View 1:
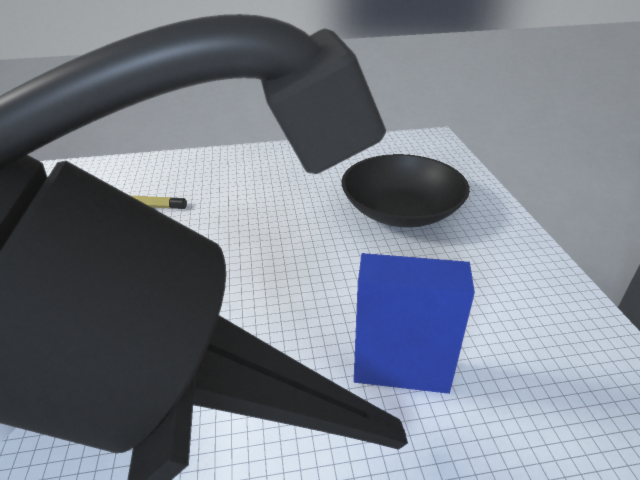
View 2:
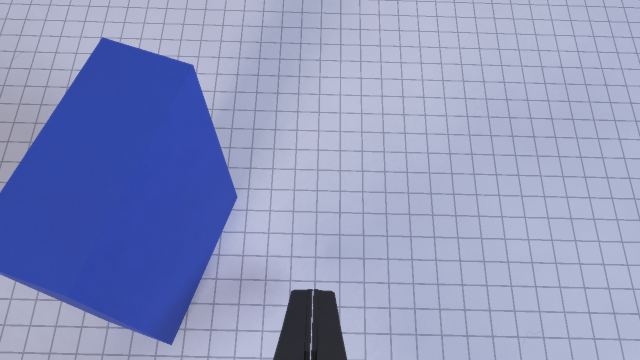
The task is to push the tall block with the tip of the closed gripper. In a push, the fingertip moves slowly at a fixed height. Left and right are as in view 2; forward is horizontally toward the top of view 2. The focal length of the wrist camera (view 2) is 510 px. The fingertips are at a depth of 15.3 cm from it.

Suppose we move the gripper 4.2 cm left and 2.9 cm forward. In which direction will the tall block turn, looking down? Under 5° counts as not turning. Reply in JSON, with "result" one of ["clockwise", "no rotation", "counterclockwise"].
{"result": "counterclockwise"}

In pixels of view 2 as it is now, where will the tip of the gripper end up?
(182, 204)

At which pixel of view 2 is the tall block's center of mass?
(142, 217)

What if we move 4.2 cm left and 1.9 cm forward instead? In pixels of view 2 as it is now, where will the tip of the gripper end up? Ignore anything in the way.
(178, 234)

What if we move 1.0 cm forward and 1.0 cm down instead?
(312, 270)

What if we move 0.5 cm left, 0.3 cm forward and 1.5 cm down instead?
(297, 296)
